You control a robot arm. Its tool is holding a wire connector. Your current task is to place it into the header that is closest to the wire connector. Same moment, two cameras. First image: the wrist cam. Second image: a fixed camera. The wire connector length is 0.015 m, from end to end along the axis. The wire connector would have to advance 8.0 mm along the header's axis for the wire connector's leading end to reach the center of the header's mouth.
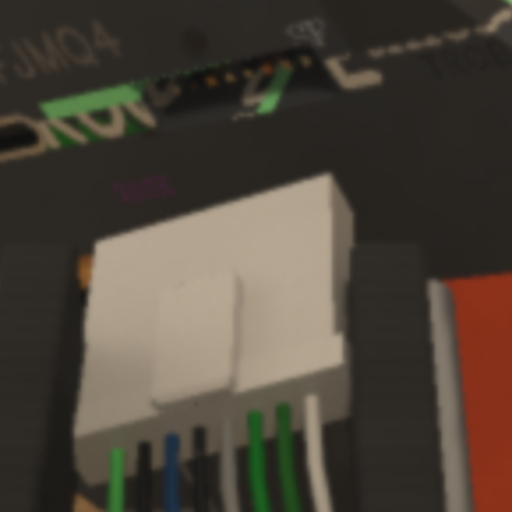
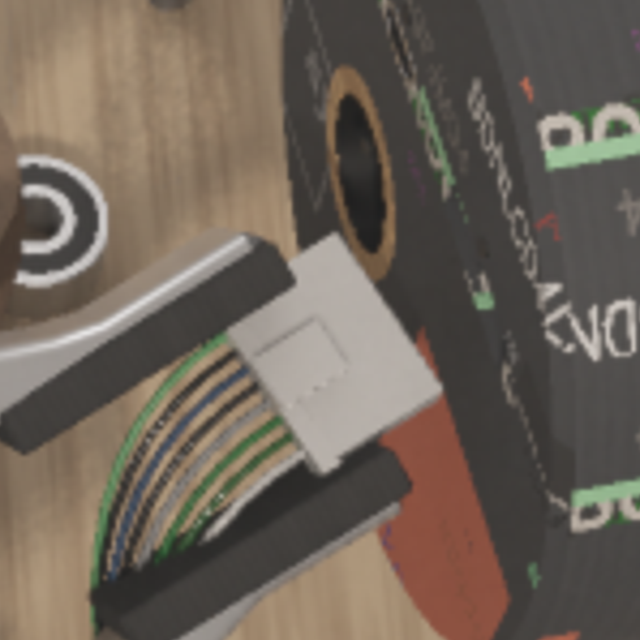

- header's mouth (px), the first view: [231, 90]
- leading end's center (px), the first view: [224, 224]
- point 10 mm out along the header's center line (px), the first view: [175, 195]
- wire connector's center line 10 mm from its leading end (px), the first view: [217, 357]
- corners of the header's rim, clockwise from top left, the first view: [127, 85], [309, 44], [344, 95], [160, 132]
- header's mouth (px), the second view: [475, 275]
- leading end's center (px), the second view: [388, 315]
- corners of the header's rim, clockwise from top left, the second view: [452, 177], [508, 349], [498, 373], [443, 203]
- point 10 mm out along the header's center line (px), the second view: [376, 293]
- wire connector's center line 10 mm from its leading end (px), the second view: [303, 368]
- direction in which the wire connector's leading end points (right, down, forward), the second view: [0.85, -0.53, 0.02]
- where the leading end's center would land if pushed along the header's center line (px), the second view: [466, 301]
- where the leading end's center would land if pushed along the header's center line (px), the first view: [265, 139]
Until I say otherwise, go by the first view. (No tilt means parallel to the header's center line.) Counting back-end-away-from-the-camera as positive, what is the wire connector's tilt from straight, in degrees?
-8 degrees
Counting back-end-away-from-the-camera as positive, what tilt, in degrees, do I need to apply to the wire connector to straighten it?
8 degrees
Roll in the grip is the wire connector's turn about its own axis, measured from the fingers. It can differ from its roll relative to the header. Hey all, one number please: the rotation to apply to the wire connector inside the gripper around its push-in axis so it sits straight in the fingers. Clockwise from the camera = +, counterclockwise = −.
22°
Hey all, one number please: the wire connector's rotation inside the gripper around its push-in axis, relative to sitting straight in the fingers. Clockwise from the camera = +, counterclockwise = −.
-22°
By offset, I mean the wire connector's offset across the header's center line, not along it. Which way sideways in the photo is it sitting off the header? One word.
right
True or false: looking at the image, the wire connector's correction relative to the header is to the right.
False
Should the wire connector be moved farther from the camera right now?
No
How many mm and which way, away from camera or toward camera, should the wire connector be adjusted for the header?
2.9 mm toward the camera.
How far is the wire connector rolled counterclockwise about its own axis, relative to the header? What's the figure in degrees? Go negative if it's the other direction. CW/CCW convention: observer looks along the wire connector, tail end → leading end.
-12
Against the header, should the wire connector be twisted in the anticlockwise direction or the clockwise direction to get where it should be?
anticlockwise
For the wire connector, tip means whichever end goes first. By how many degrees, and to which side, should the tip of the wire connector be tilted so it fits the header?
20° to the right
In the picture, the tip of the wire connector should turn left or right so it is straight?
right
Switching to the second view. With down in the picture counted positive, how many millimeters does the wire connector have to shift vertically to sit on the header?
-2.3 mm
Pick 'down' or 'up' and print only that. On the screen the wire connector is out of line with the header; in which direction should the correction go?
up
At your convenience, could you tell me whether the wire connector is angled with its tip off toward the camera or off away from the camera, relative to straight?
Toward
